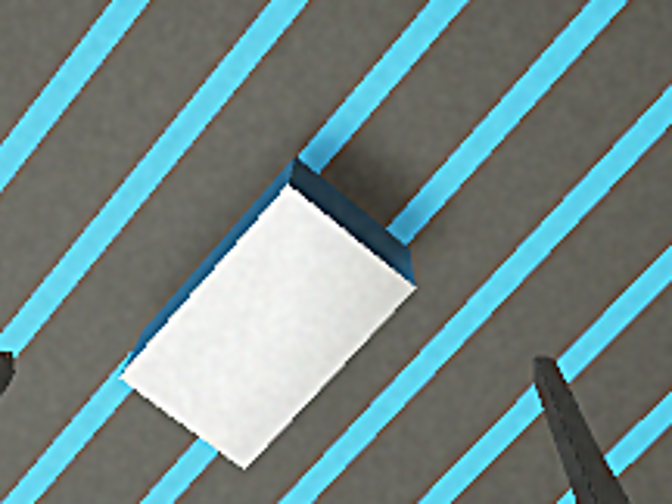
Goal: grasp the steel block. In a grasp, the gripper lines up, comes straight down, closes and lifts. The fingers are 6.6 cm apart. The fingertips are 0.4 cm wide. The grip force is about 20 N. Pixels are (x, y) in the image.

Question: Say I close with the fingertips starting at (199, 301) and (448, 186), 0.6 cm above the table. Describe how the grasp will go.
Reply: A finger hits the steel block on the way in.
